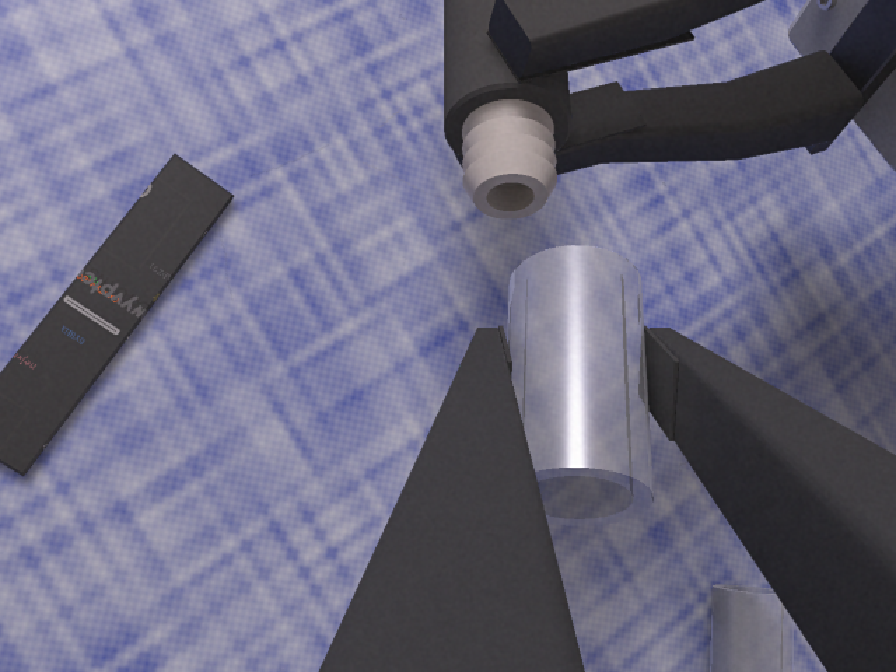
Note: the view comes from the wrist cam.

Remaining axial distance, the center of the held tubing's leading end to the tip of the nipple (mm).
10.4 mm
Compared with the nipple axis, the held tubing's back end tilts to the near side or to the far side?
Near side
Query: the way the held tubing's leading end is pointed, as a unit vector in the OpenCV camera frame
[0.07, -0.84, 0.53]
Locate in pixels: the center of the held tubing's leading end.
[574, 284]
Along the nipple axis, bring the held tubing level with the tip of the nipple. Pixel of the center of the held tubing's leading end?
[570, 230]
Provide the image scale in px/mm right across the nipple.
6.5
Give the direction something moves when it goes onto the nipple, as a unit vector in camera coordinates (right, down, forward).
[0.00, -0.88, 0.47]
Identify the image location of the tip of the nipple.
[510, 197]
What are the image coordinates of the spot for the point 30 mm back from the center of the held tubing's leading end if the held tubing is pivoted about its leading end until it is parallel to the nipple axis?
[588, 464]
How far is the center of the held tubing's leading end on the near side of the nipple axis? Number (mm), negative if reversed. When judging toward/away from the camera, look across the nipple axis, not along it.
-10.2
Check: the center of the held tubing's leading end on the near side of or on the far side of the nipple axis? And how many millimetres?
Far side, 10.2 mm
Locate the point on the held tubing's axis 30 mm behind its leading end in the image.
[576, 457]
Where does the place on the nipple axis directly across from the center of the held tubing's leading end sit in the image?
[512, 253]
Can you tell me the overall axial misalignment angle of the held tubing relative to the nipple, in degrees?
6 deg
